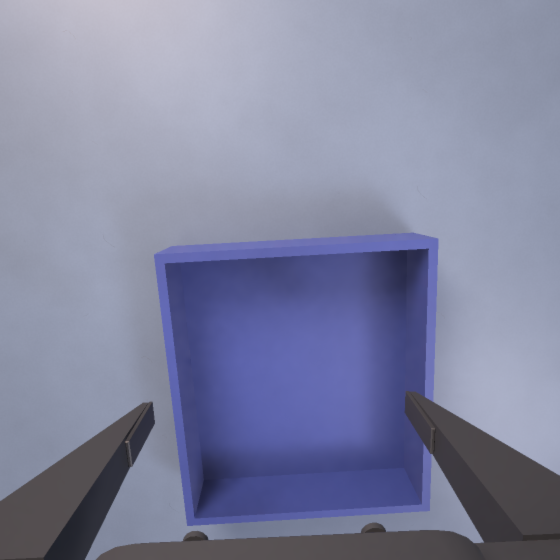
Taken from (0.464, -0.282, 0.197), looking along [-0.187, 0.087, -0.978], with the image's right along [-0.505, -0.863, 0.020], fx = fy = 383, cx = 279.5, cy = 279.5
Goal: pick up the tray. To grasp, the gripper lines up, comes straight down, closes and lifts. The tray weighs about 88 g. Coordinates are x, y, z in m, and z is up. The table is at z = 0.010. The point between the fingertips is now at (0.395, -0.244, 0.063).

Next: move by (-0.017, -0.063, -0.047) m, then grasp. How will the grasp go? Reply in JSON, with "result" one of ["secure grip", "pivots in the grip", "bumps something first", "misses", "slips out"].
{"result": "secure grip"}

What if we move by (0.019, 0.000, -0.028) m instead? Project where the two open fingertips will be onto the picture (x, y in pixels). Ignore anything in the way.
(148, 344) and (365, 336)

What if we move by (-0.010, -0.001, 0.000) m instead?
(170, 432) and (417, 421)

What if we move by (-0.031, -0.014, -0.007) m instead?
(229, 446) and (461, 436)

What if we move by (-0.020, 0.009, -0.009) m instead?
(168, 448) and (399, 438)

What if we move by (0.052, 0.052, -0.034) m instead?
(19, 336) and (230, 328)
